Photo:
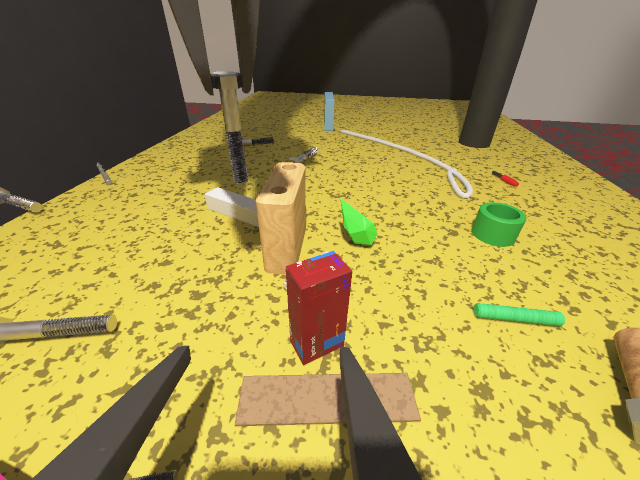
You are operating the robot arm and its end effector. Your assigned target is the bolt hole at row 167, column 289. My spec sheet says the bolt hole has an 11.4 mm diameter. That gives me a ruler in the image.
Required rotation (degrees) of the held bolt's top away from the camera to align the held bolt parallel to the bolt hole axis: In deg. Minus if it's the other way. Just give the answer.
0
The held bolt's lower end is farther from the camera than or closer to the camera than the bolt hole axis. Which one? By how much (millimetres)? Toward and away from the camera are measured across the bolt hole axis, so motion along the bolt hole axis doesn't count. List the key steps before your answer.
Bottom at [241, 181], bolt hole at [289, 167]
Gap along the axis ≈ 1.4 mm
Pushed straight in, it lands at [241, 182]
Its miss has a component of 13.2 px closer to the camera
Scale that way ≈ 0.54 px/mm
Offset = 13.2 / 0.54 = 24.4 mm
Answer: Closer, 24.4 mm
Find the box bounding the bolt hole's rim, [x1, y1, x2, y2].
[282, 164, 296, 169]
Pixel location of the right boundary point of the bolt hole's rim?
[296, 166]
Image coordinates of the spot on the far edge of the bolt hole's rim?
[288, 164]
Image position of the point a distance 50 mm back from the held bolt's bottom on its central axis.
[229, 102]
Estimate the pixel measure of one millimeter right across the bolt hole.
1.3
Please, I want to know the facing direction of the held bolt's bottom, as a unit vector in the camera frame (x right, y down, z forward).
[-0.02, 0.81, 0.58]
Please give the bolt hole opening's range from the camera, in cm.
23.6 cm
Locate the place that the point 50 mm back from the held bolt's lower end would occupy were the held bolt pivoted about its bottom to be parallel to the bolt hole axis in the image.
[229, 102]
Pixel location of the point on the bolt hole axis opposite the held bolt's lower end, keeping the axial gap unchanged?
[289, 165]
